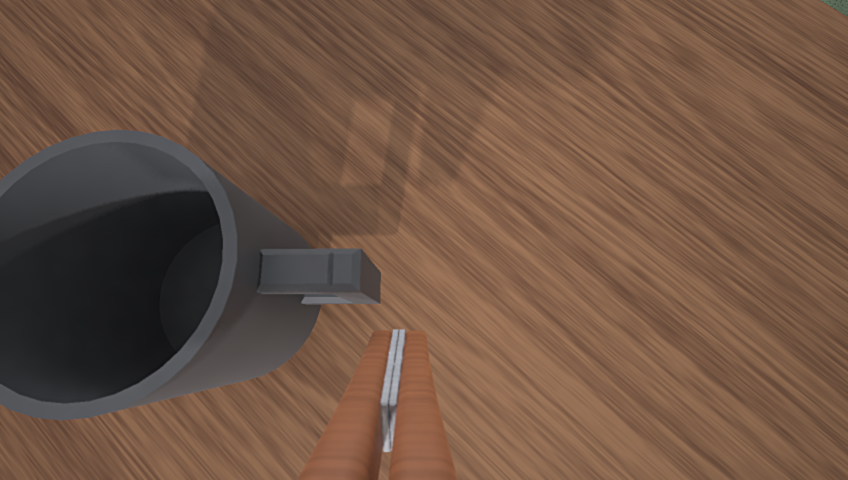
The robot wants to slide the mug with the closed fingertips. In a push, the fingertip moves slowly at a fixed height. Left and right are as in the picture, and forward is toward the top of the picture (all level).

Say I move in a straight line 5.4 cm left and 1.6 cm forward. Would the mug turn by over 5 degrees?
No.

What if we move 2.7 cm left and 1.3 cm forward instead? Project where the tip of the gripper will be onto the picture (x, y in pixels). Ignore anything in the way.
[313, 303]

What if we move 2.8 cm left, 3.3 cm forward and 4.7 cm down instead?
[345, 266]

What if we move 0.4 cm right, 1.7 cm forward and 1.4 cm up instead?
[409, 284]
